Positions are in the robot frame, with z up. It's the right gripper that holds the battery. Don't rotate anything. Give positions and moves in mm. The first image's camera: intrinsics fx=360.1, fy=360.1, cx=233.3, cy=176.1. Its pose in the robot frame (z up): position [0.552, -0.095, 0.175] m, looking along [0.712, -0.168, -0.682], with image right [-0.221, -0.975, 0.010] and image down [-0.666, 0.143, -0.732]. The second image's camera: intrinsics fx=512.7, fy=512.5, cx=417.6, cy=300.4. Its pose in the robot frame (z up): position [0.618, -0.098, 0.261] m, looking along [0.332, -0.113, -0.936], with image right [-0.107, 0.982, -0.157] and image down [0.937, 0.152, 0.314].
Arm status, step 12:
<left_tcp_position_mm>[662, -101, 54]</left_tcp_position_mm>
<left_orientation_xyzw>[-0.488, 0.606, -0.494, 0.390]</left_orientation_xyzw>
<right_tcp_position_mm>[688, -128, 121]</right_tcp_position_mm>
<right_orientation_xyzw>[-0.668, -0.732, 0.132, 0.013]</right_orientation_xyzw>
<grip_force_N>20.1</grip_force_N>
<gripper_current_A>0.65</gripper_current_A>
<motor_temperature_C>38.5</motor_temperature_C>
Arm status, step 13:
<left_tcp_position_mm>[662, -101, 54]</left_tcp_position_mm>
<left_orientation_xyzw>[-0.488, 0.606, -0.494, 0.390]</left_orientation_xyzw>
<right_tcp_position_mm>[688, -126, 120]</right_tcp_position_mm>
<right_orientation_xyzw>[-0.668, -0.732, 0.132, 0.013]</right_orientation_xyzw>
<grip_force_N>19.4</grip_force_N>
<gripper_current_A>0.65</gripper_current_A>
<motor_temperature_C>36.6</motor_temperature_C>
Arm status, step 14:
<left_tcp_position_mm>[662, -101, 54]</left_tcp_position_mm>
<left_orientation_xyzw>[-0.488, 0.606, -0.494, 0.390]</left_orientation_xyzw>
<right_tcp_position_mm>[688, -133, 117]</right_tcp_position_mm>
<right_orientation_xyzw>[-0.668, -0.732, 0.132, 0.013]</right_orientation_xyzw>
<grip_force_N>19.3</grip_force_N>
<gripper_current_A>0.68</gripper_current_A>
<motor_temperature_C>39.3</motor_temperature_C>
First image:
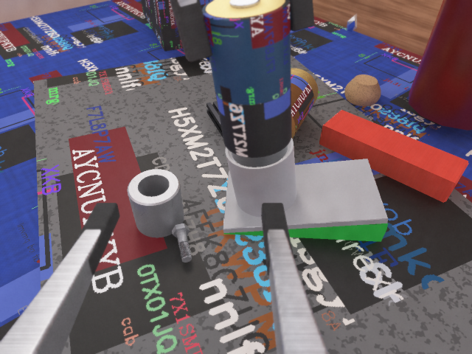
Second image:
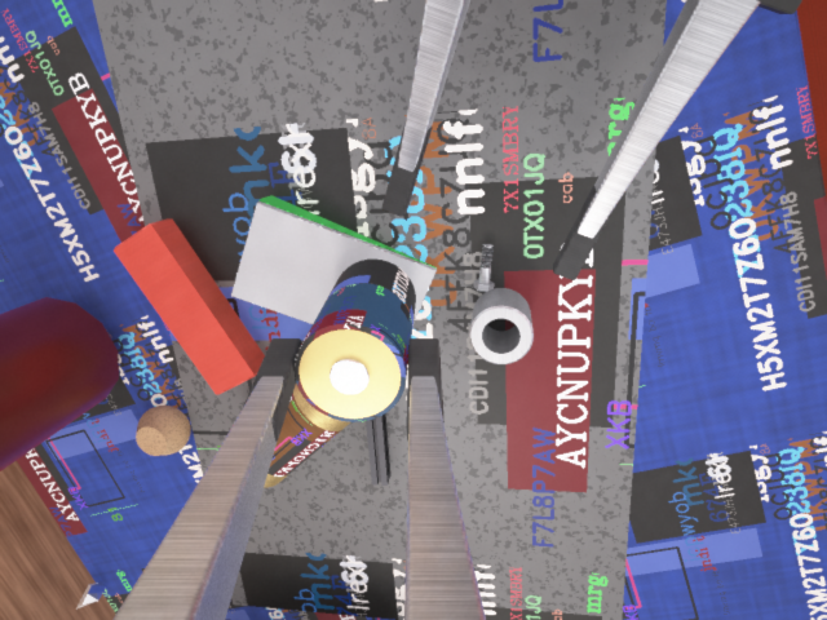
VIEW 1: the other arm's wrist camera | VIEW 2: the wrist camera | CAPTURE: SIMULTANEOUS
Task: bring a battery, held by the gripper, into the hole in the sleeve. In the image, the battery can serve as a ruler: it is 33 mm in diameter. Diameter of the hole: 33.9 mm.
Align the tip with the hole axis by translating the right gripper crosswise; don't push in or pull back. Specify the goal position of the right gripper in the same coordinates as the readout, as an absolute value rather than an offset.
[716, -138, 117]

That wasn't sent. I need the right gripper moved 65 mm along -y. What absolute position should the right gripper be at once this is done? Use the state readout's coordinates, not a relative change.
[688, -198, 117]
